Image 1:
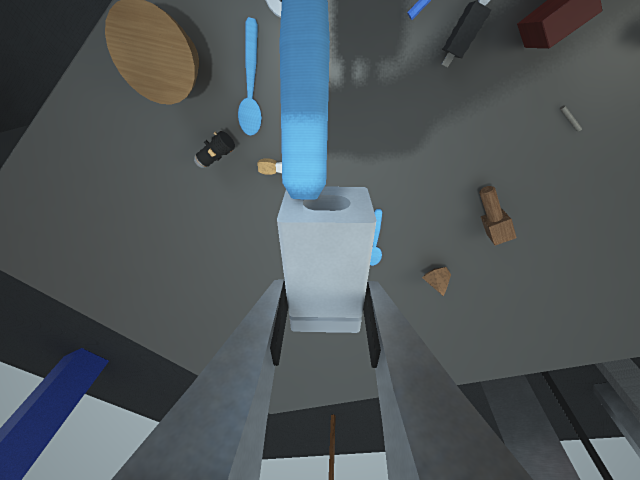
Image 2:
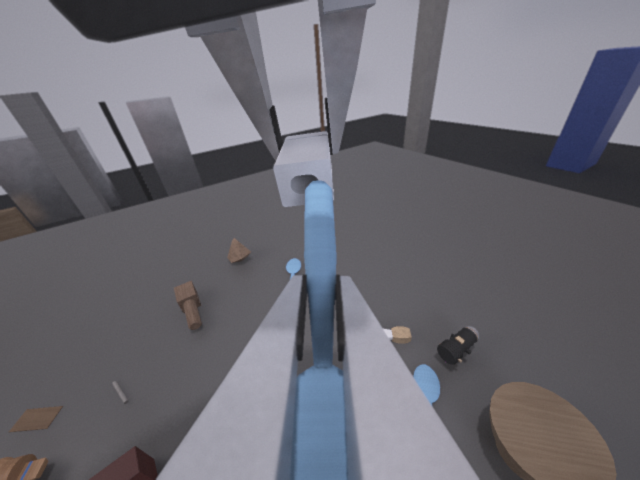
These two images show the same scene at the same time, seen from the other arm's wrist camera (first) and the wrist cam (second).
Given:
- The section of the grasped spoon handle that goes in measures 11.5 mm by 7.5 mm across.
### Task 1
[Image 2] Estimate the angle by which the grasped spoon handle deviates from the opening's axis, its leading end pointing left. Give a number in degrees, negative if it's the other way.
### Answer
4
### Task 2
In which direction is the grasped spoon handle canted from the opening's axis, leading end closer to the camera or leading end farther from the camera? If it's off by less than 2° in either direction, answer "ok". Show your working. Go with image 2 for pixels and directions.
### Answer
If it were straight, the grasped spoon handle would be seen about 25° from end-on
It's seen about 46° from end-on
Its rear end leans 46 - 25 = 21° farther from the camera, so its leading end points closer to the camera
=> Closer
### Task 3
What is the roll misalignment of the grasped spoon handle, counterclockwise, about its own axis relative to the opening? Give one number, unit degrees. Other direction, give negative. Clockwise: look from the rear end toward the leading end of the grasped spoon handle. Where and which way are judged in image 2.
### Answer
-8
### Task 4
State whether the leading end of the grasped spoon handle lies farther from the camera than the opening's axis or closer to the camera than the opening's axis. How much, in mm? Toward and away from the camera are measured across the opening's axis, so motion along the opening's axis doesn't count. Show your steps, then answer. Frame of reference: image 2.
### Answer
Image 2: leading end at (318, 184), opening at (304, 184)
Image 1: leading end at (304, 198), opening at (326, 202)
Let g be the gap along the axis, d the offset away from image 2's camera, and s the offset to the right in image 2
s ≈ 5.9 mm
In image 2 it looks -0.8 mm out along the axis: 0.42 g + 0.91 d - 0.06 s = -0.8
In image 1 it looks 1.0 mm out along the axis: 0.88 g + 0.46 d + 0.11 s = 1.0
Solving: g = 0.9 mm, d = -0.9 mm
=> 0.9 mm closer
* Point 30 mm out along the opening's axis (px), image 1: (328, 65)
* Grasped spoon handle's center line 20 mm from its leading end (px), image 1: (304, 116)
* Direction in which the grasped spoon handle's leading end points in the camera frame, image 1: [-0.02, 0.96, 0.27]
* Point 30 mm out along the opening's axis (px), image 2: (299, 221)
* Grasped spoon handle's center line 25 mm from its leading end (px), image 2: (319, 232)
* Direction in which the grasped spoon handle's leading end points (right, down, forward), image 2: [-0.02, -0.85, 0.53]
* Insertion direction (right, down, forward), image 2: [0.01, -0.60, 0.80]
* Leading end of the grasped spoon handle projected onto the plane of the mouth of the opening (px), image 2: (318, 183)
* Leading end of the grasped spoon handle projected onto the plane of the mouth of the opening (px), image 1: (304, 201)
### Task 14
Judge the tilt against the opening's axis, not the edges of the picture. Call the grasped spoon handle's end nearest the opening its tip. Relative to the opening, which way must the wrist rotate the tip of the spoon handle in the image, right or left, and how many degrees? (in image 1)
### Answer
Right, 2 degrees
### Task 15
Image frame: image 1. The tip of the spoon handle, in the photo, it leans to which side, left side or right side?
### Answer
left
